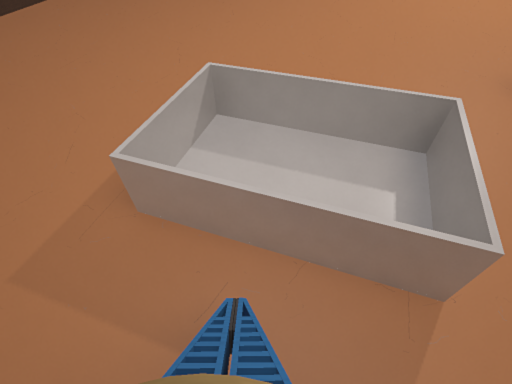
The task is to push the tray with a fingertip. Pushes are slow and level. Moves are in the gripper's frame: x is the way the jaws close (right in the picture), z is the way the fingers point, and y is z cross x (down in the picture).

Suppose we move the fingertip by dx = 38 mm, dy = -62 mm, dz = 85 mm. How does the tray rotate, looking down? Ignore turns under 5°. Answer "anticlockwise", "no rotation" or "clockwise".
no rotation

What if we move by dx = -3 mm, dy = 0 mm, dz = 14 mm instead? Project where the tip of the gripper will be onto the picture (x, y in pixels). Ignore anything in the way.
(232, 291)

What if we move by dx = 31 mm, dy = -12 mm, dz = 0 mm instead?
(306, 284)
